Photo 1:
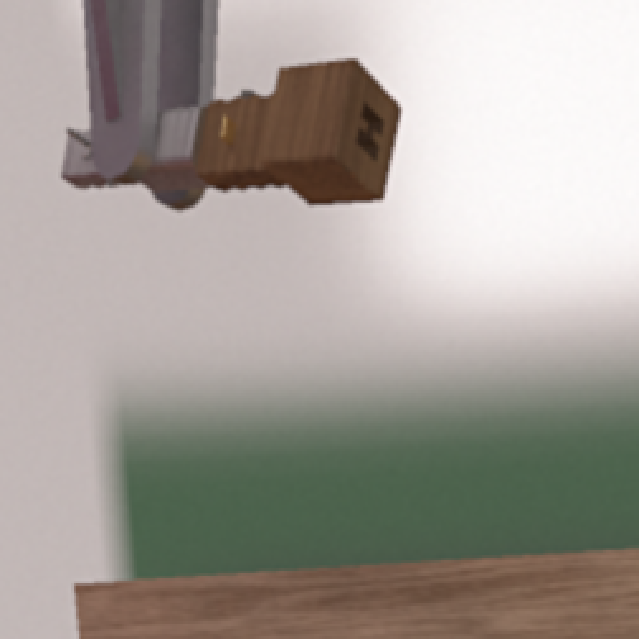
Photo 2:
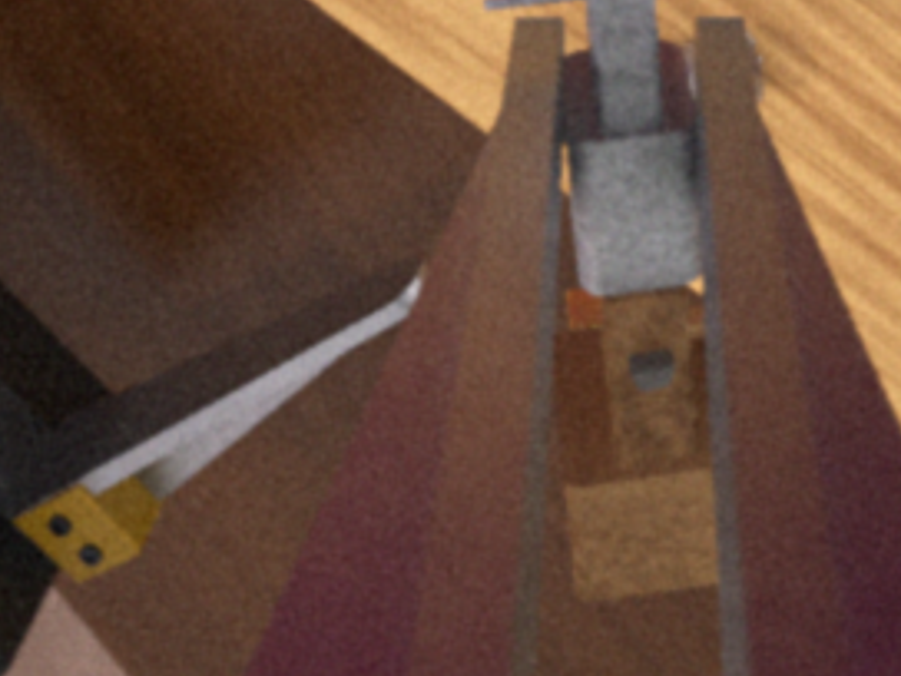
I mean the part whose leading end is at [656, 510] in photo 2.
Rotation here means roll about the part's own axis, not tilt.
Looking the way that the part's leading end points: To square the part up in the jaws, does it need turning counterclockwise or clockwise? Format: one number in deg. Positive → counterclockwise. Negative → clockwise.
-7
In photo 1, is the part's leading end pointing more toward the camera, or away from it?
Toward
